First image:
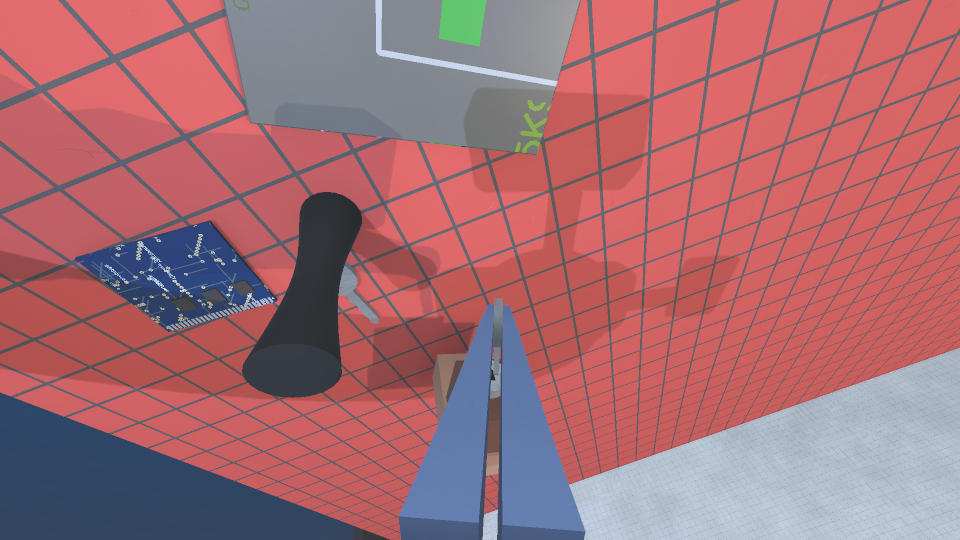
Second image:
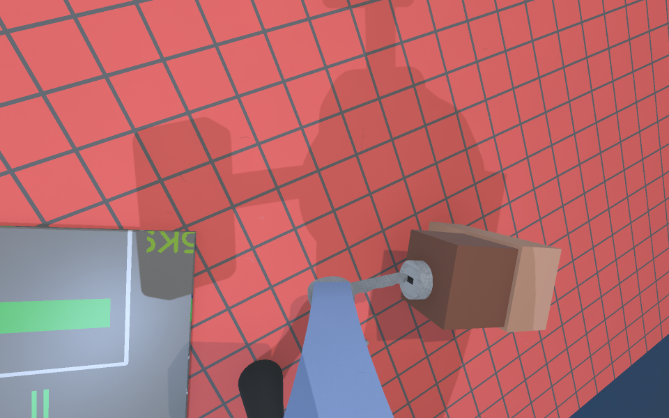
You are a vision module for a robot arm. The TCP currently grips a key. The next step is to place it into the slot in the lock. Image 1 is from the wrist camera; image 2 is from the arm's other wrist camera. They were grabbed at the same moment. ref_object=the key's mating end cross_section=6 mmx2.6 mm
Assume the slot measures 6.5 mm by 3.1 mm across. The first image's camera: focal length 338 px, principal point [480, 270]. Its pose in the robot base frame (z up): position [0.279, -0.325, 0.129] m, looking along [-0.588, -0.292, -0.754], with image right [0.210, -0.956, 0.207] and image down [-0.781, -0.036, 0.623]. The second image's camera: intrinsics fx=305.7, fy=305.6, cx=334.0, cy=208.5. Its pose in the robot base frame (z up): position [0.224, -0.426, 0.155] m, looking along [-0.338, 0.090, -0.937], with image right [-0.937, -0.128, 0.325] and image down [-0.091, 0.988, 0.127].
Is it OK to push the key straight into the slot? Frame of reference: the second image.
Not yet. Tilt the key's tail end 12 degrees toward the top of the picture and 5 degrees toward the viewer, pivoting on its tip. Turn it 16 degrees anticlockwise, as seen from its tail end. Shift the key 1 mm toward the bottom of the picture and 2 mm away from the viewer. Then guide it straight in.
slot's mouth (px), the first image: [491, 374]
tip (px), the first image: [496, 373]
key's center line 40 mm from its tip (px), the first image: [498, 319]
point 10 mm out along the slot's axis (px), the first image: [495, 362]
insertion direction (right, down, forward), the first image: [-0.21, 0.78, 0.59]
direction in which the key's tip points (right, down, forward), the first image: [0.01, 0.77, 0.63]
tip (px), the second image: [406, 277]
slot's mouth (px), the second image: [409, 279]
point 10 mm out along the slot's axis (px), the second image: [391, 279]
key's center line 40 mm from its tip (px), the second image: [326, 295]
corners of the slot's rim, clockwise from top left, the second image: [406, 274], [413, 278], [412, 285], [405, 280]
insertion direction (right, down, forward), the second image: [0.94, 0.09, 0.34]
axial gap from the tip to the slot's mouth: 3 mm
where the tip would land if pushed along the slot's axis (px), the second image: [411, 277]
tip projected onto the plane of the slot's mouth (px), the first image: [494, 376]
